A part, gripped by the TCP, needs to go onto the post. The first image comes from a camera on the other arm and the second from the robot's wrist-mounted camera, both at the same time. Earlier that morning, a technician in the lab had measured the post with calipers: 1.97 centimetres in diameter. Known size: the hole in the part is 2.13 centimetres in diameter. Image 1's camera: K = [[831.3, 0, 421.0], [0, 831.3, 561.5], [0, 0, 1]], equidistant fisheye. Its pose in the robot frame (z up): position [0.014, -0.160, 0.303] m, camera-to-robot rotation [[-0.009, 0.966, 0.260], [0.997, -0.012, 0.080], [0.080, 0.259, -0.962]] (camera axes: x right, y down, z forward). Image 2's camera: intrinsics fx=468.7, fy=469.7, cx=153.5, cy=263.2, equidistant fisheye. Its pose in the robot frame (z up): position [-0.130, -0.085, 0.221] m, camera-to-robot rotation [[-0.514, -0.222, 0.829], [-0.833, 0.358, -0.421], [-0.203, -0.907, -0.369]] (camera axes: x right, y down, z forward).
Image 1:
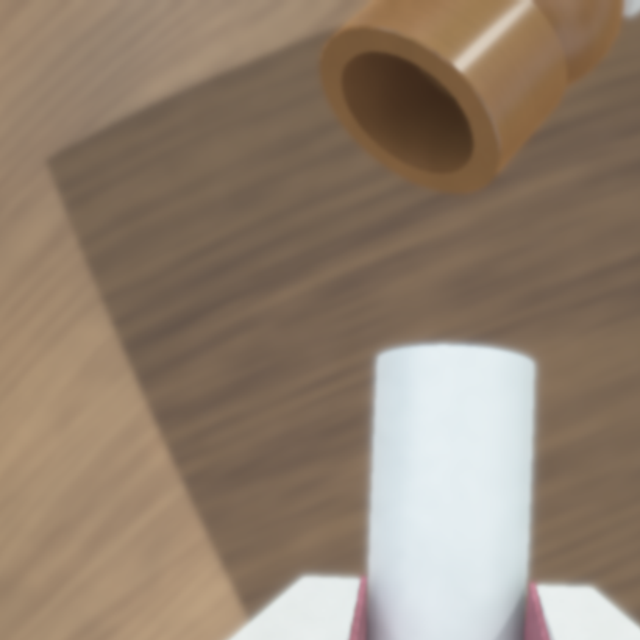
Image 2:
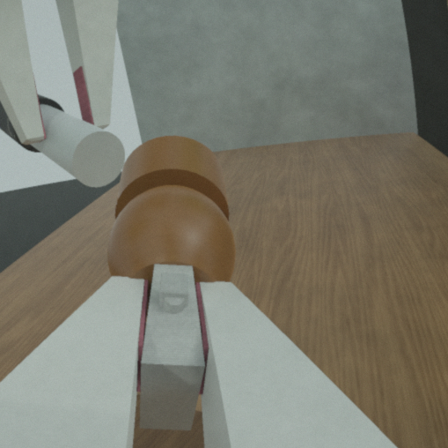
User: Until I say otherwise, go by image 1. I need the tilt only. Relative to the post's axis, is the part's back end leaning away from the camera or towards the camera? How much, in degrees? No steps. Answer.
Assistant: 14.8 deg away
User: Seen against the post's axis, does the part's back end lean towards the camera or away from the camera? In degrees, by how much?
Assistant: 14.8 deg away
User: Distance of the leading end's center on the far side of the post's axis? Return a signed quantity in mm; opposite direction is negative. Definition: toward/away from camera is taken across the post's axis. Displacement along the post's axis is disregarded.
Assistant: -1.1
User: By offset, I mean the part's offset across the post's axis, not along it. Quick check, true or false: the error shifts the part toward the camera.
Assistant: True
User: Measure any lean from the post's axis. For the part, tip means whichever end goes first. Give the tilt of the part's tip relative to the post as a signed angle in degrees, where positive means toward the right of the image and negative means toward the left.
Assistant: -32.0°
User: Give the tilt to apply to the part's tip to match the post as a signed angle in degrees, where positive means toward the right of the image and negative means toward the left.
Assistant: +32.0°
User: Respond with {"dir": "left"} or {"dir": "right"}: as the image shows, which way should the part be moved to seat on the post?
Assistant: {"dir": "right"}
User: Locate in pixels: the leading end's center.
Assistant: (405, 114)
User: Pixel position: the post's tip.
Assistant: (455, 362)
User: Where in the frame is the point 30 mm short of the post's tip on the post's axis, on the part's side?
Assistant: (462, 146)
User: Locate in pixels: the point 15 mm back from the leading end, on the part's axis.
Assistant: (466, 54)
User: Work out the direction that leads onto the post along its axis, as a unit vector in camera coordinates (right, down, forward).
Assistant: [-0.04, 1.00, 0.04]
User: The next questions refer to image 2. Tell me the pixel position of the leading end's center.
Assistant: (172, 180)
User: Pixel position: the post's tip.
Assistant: (99, 159)
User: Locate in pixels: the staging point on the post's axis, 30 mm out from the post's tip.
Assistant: (142, 185)
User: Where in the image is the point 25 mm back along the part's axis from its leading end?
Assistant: (171, 236)
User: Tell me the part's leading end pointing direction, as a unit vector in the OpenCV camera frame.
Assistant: [0.04, -0.68, 0.73]
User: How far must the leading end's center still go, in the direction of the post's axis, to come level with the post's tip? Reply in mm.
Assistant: 34.0 mm
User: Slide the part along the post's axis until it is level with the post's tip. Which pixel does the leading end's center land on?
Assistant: (119, 152)
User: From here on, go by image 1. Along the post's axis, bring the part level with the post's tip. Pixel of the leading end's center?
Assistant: (393, 358)
